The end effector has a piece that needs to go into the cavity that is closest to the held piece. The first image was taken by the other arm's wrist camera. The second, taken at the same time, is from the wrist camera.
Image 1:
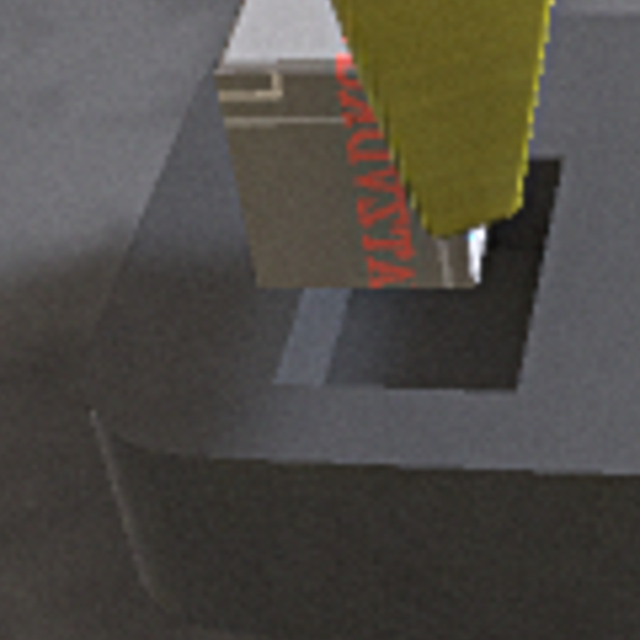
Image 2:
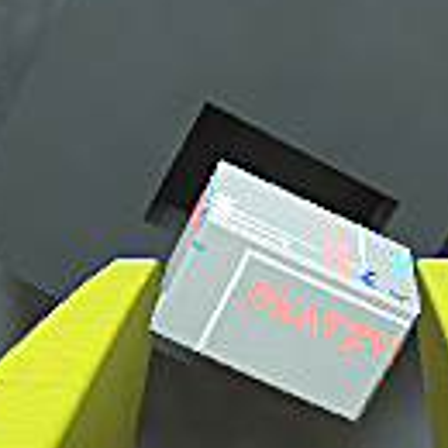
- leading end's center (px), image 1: (393, 183)
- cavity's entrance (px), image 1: (426, 265)
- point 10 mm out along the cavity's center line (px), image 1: (412, 169)
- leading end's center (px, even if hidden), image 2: (287, 257)
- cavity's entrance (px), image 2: (270, 211)
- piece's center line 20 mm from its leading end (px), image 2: (284, 321)
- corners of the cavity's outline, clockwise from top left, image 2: (206, 100), (400, 202), (331, 315), (142, 219)
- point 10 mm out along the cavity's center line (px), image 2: (267, 237)
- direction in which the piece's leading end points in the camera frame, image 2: [0.00, -0.19, 0.98]
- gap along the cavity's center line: 11.2 mm
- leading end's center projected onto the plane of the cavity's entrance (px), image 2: (288, 227)
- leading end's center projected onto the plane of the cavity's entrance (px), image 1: (409, 290)
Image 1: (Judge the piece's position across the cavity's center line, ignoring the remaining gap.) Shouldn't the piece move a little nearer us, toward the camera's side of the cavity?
No
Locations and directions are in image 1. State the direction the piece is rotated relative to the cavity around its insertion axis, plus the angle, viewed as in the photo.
counterclockwise, 2°
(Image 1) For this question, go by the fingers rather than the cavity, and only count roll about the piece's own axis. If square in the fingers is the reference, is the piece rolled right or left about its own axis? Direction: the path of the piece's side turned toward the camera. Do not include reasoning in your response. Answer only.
left
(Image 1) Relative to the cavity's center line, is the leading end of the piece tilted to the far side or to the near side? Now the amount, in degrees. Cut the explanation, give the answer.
0°
